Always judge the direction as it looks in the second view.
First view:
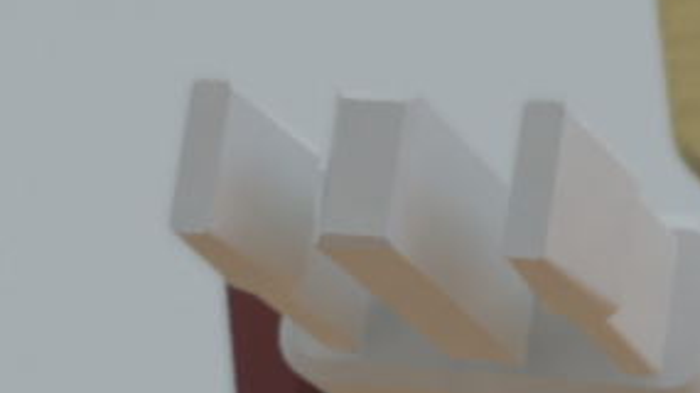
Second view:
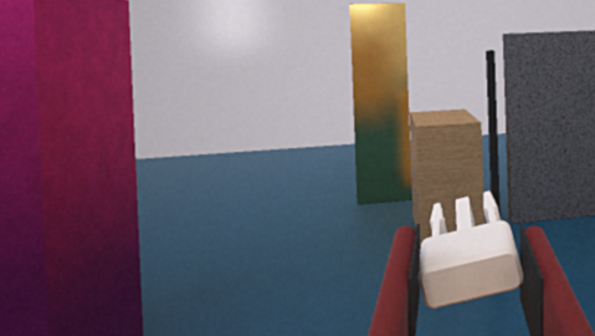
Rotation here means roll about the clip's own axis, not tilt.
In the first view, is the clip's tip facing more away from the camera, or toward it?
toward
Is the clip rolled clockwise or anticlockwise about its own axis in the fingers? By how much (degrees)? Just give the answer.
anticlockwise, 14°
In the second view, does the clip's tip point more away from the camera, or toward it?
away
